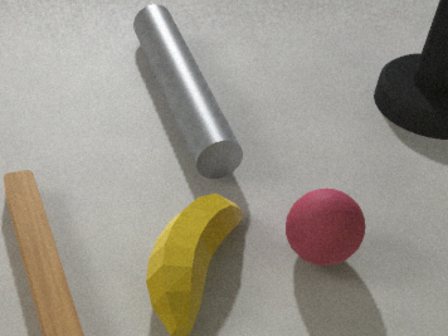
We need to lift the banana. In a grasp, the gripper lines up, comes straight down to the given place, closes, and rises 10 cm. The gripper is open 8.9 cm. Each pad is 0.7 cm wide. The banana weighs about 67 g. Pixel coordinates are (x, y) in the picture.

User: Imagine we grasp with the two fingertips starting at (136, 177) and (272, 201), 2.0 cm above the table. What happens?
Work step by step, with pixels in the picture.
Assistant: Way in: clear.
Between the pads: nothing. They close 0.1 cm to the side of it.
Answer: The fingers miss it, and close on air.
